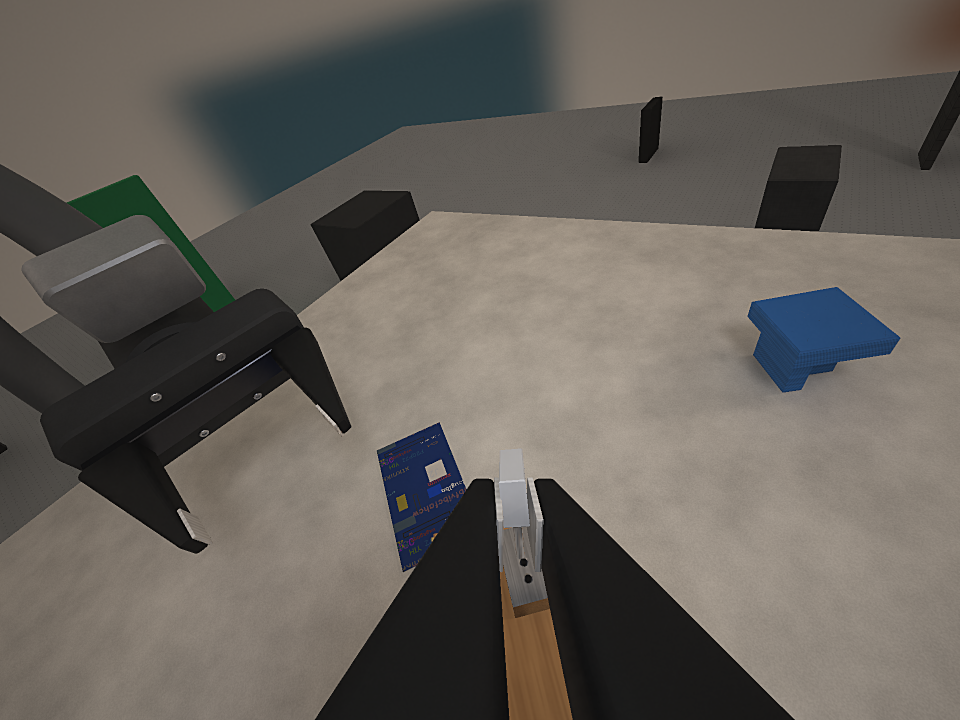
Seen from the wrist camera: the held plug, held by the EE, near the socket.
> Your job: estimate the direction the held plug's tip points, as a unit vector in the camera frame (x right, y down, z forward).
[0.12, 0.97, 0.22]
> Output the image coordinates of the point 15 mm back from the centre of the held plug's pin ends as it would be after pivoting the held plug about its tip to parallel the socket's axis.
(516, 514)
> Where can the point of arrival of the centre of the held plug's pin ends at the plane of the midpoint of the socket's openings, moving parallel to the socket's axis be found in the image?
(524, 584)
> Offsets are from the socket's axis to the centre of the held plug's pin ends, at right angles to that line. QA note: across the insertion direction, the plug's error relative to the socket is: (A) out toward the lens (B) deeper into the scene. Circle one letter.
A
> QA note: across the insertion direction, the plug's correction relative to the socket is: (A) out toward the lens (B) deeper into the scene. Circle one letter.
B
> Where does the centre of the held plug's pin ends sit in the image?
(519, 541)
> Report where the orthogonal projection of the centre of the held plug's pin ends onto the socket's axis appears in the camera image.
(518, 516)
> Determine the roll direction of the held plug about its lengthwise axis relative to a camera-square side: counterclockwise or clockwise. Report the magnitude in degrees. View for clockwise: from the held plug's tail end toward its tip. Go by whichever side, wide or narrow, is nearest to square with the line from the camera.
2.0° clockwise
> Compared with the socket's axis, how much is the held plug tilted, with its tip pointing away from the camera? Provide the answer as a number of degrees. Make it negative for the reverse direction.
-29.1
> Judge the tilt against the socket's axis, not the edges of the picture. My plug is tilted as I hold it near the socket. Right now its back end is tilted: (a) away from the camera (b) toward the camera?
a
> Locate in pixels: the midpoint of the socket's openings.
(523, 561)
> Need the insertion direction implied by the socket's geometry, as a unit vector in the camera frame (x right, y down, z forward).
[0.12, 0.74, 0.67]
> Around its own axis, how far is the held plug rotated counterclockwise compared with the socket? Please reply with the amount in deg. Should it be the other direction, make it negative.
-11.4
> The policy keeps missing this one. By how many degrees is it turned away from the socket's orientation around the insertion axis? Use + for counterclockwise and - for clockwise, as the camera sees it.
-11.4°
